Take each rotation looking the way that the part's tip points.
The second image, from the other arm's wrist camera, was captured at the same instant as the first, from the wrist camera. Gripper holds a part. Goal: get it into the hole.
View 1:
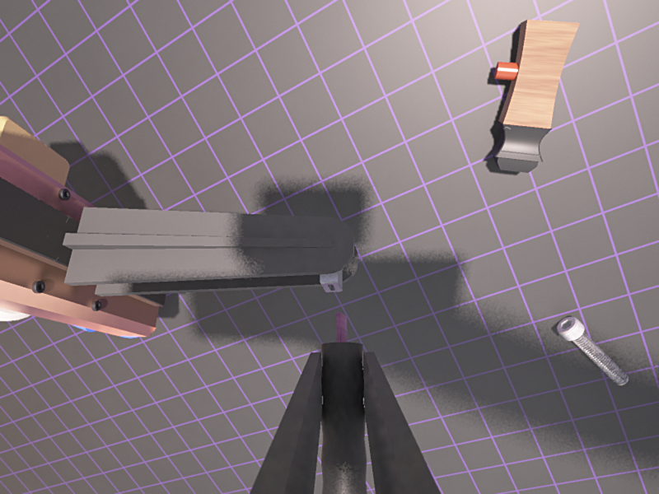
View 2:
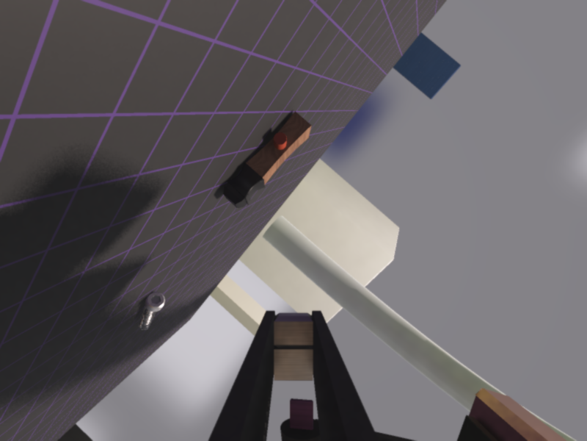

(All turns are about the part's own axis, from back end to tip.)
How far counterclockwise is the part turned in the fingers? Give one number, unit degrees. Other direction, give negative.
15
